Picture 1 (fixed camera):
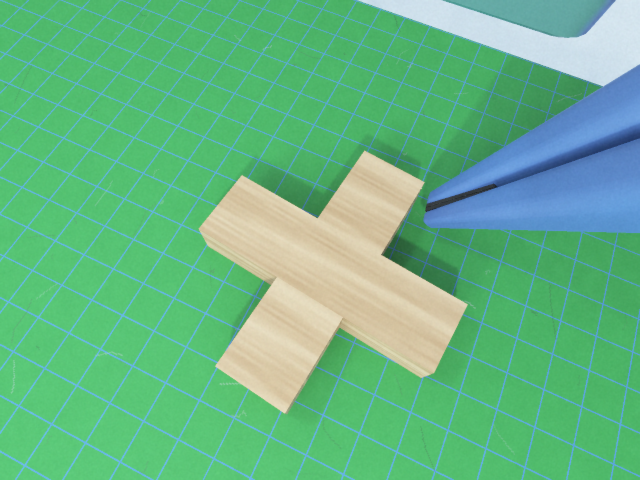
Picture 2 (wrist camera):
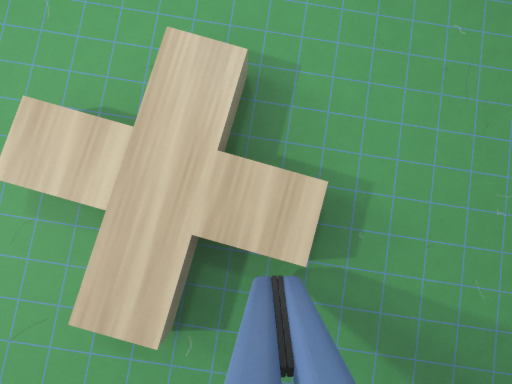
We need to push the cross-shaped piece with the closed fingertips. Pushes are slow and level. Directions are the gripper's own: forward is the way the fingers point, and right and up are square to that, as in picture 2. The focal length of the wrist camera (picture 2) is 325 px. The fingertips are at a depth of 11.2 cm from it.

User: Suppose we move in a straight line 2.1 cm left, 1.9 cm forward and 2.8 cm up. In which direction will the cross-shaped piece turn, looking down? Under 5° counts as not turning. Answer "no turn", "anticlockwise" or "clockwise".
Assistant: anticlockwise
